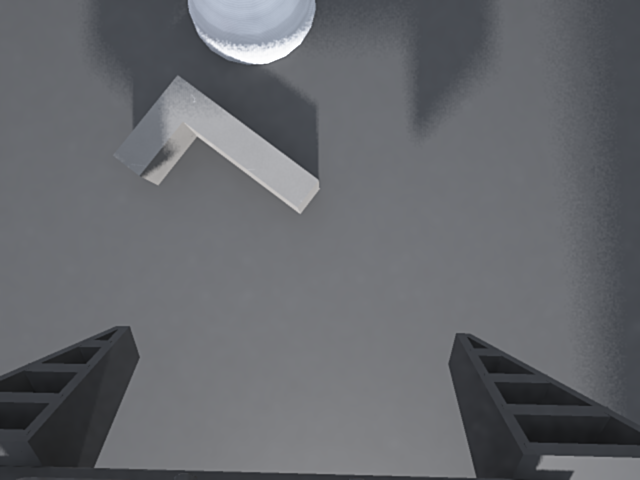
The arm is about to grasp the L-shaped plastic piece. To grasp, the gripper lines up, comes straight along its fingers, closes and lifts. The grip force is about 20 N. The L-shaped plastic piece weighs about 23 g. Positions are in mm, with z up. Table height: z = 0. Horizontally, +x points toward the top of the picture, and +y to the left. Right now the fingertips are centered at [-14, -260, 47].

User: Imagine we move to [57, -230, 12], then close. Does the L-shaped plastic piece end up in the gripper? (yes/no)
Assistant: yes

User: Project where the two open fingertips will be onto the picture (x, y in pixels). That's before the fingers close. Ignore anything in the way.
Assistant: [112, 157] and [350, 161]
